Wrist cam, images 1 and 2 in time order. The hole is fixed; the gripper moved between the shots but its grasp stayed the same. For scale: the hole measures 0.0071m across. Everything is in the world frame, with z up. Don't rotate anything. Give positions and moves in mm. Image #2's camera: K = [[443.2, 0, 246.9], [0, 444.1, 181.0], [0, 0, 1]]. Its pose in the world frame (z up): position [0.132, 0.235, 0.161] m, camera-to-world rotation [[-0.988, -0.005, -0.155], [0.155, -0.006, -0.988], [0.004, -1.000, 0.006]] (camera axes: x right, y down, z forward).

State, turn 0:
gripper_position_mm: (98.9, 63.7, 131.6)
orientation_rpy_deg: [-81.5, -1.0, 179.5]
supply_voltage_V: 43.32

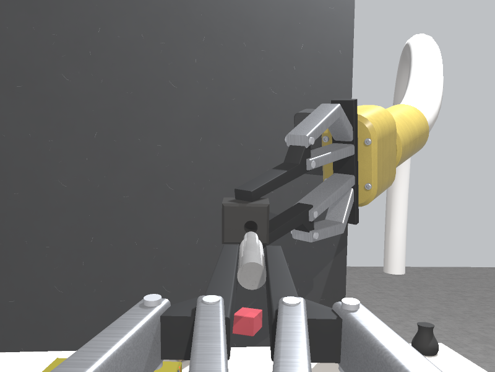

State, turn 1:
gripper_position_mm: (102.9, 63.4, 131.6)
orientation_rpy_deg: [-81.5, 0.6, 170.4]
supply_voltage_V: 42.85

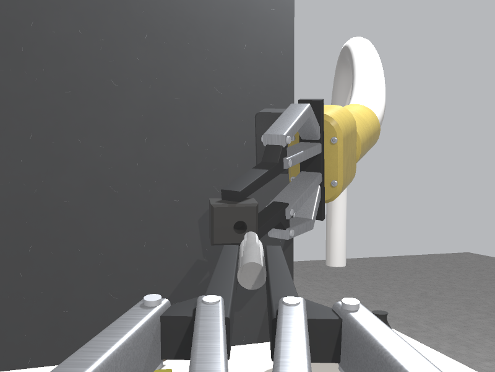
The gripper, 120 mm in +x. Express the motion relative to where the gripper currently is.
(120.0, 0.0, 0.0)
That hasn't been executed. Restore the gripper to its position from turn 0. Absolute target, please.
(98.9, 63.7, 131.6)
